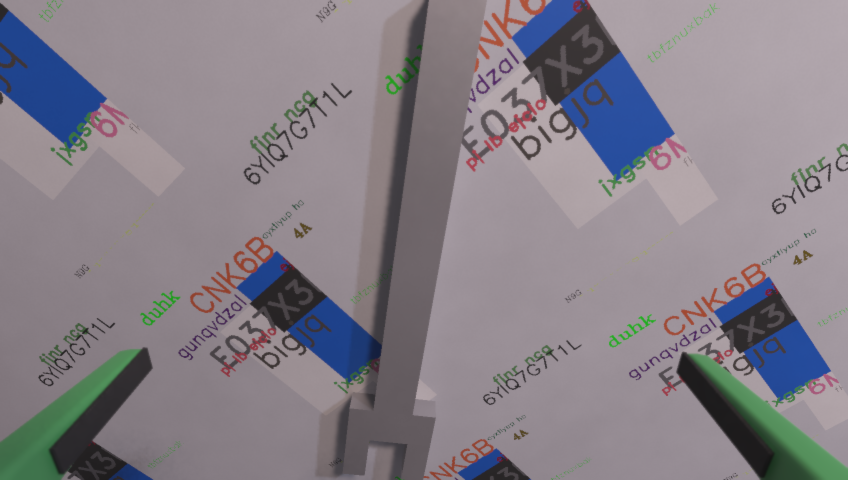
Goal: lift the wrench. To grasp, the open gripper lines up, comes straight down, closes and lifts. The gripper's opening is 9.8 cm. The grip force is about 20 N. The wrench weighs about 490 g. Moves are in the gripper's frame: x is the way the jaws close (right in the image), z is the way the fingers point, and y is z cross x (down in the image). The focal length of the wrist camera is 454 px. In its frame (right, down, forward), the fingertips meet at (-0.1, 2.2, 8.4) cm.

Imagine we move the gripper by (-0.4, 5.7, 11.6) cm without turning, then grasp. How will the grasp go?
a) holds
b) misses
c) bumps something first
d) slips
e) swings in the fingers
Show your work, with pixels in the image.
Open fingertips: (305, 302) and (513, 304)
Their height above the table: 0.3 cm
Way in: clear.
The fingers overlap it by 0.9 cm from their tips.
Width at the pads: 2.0 cm
Once gripped, the pads press on it about 5° from head-on.
Weight: about 490 g
Center of mass: (410, 300), 0.4 cm horizontally from the middle of where it's gripped
The pads can hold that.
Answer: a
